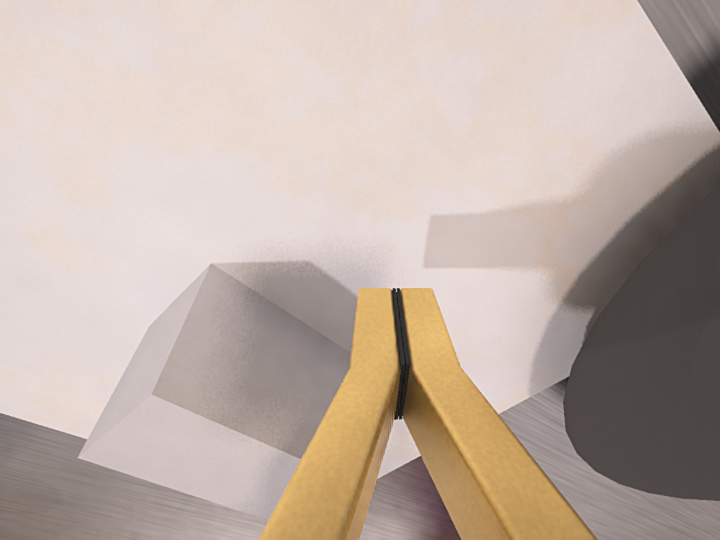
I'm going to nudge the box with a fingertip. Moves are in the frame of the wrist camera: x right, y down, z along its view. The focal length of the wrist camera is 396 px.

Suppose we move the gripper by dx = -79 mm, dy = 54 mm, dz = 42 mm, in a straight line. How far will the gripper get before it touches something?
About 31 mm

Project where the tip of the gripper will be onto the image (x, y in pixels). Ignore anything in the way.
(157, 455)

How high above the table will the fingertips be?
31 mm
